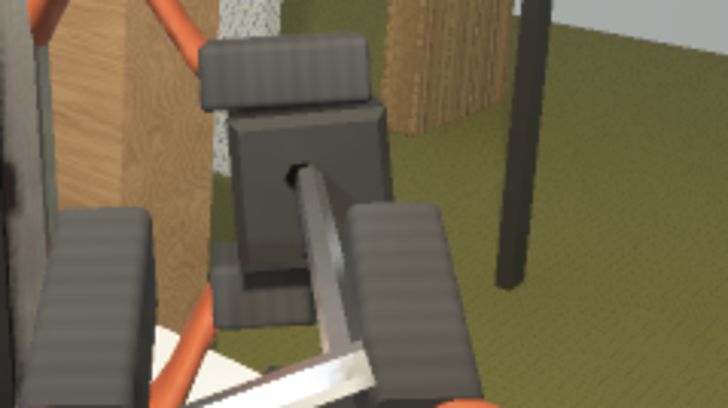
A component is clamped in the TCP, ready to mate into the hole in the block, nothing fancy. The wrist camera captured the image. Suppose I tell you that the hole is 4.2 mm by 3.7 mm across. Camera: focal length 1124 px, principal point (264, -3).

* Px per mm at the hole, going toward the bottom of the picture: 8.0
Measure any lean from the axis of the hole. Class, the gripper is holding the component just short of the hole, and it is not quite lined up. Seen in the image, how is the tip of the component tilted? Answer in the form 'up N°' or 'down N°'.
up 5.4°
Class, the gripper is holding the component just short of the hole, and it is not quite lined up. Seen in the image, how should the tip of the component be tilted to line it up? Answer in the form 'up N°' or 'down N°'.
down 5.4°
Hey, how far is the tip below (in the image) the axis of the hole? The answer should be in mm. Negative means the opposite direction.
-0.4
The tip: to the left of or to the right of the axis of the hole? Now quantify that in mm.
0.9 mm right
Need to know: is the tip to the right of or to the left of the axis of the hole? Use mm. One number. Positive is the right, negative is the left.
+0.9
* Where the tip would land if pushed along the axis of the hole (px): (308, 175)
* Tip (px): (309, 178)
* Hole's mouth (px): (300, 178)
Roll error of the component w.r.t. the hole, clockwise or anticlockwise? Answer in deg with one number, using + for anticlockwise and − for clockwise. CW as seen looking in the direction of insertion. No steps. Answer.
+15.6
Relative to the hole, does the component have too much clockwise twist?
No.
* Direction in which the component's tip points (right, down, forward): [-0.02, -0.12, 0.99]
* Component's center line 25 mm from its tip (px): (323, 247)
